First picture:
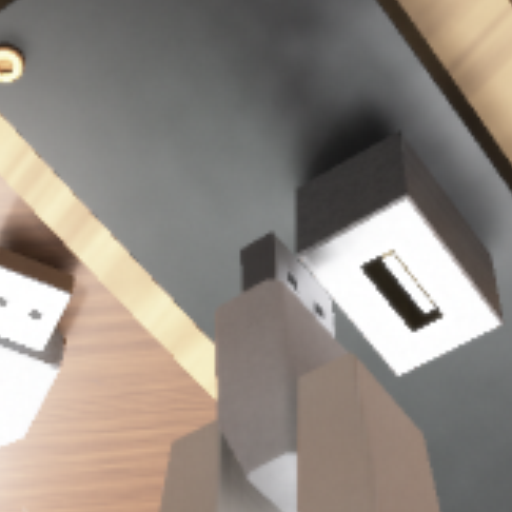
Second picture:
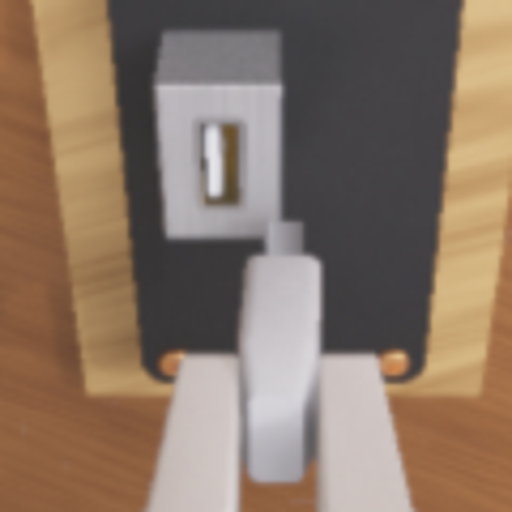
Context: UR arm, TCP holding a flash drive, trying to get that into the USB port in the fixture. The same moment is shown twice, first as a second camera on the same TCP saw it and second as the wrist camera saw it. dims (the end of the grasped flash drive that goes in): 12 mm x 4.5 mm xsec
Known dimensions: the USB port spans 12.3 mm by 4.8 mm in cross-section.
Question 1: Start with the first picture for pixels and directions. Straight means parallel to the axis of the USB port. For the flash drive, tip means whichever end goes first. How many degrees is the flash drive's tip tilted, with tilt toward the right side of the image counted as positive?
-3.3°

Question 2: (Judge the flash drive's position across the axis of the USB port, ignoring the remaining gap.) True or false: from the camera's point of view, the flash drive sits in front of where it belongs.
True

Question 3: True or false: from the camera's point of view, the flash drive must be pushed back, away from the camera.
True

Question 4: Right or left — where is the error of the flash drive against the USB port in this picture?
Left
